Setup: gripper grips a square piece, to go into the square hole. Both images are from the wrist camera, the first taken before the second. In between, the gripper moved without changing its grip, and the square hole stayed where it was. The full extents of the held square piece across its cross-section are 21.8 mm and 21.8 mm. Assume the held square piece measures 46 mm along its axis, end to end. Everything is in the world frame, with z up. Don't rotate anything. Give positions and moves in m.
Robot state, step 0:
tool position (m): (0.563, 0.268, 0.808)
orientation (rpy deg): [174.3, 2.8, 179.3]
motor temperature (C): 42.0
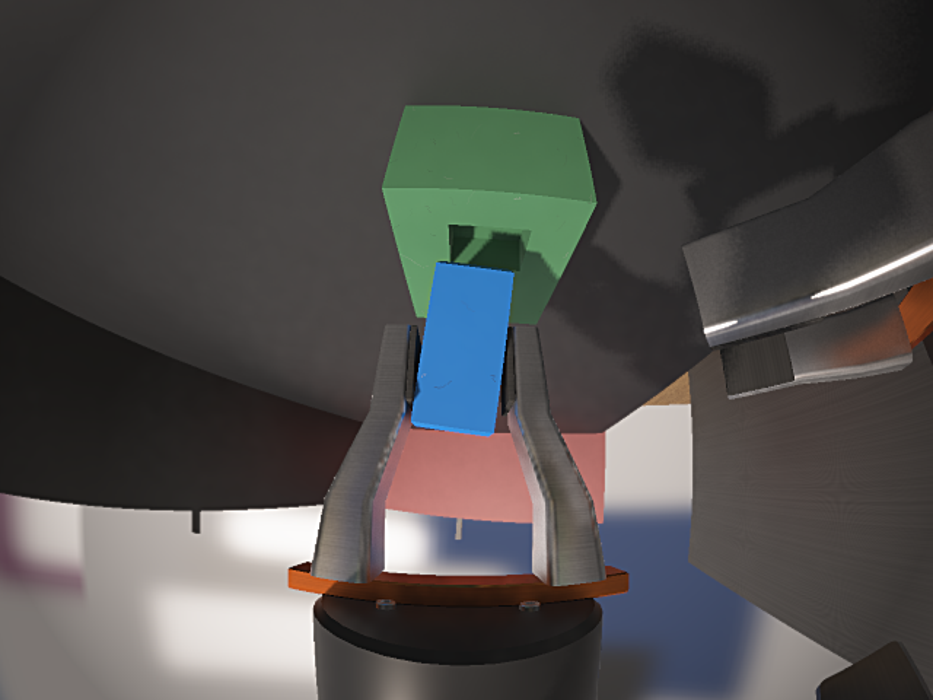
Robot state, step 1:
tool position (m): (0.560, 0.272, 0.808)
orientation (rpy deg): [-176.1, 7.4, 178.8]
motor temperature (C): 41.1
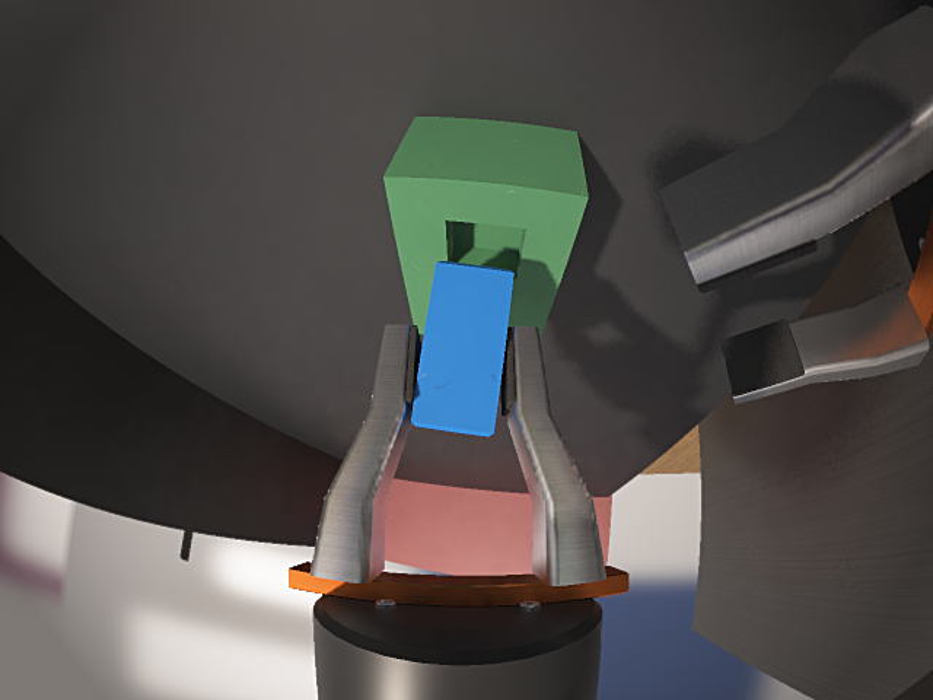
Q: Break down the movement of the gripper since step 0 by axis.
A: (-0.003, 0.004, 0.000)
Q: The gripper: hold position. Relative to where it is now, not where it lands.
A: (0.000, 0.000, 0.000)
